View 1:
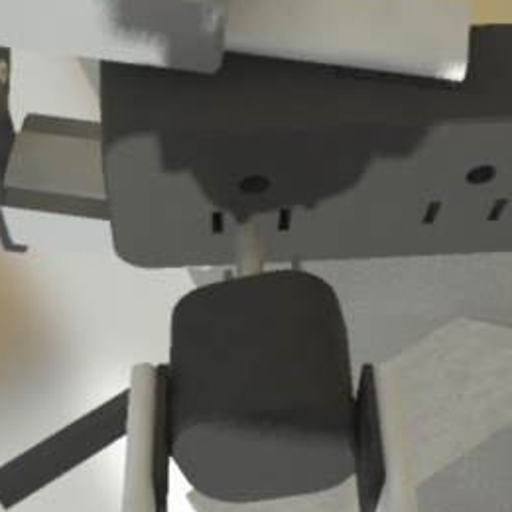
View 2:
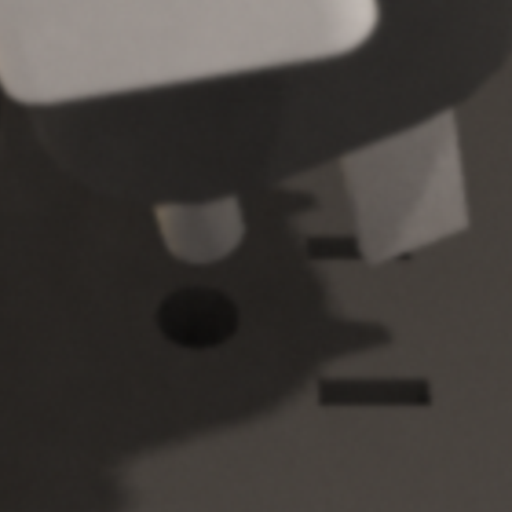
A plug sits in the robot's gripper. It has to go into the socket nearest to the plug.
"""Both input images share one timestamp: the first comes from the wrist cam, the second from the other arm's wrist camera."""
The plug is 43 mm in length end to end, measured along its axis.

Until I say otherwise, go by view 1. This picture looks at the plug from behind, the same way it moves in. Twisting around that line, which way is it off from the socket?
Counterclockwise.

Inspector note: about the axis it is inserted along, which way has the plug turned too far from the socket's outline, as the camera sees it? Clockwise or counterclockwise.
counterclockwise

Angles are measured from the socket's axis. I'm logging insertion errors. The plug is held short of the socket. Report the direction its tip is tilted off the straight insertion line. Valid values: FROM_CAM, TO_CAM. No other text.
FROM_CAM

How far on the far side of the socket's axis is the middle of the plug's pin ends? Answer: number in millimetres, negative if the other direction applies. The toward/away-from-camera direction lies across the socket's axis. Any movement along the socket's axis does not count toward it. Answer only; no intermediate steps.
0.0
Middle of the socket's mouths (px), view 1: (252, 204)
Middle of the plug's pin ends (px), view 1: (257, 253)
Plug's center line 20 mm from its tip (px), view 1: (260, 340)
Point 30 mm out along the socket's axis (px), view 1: (267, 350)
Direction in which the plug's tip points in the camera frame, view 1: [0.00, -0.82, 0.57]
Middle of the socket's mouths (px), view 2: (287, 317)
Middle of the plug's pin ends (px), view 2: (295, 202)
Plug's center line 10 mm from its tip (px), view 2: (267, 88)
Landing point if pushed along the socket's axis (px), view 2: (287, 316)
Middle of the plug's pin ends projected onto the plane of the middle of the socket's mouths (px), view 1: (252, 204)
